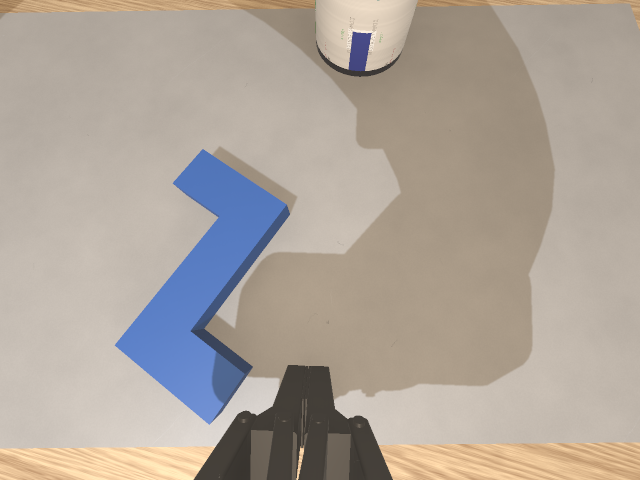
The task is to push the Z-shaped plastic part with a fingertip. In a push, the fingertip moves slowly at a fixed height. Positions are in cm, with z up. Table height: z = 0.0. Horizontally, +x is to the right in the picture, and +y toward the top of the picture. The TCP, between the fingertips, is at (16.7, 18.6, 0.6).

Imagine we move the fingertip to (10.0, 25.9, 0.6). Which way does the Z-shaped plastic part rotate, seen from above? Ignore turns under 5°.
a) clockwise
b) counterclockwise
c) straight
c

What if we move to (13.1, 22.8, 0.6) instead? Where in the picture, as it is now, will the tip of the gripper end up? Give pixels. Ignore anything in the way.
(245, 304)

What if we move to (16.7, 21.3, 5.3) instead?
(302, 342)
